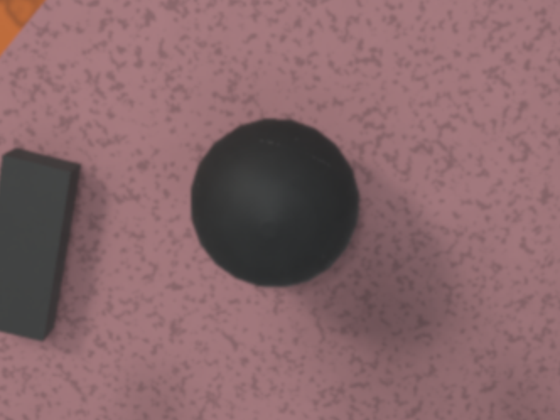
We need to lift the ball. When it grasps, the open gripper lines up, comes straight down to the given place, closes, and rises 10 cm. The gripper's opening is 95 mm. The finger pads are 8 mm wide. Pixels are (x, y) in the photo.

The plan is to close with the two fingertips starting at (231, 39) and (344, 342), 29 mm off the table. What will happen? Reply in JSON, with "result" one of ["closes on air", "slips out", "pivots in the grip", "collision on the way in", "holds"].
{"result": "holds"}
